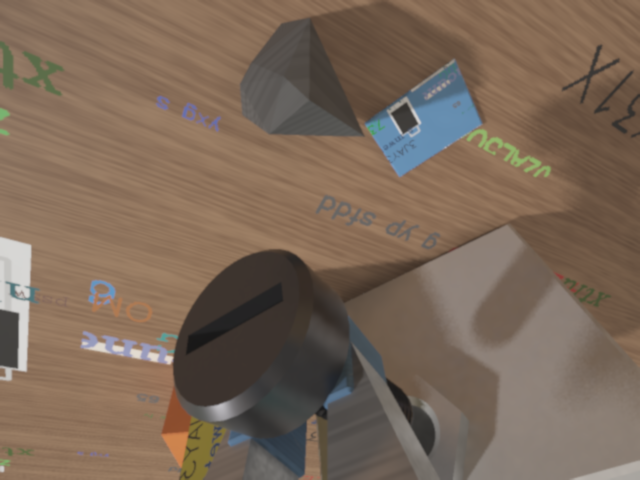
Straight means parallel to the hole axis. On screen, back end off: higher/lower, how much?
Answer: Lower, 6.2°
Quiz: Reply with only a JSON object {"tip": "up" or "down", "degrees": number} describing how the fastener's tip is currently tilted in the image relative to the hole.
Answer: {"tip": "up", "degrees": 6.2}
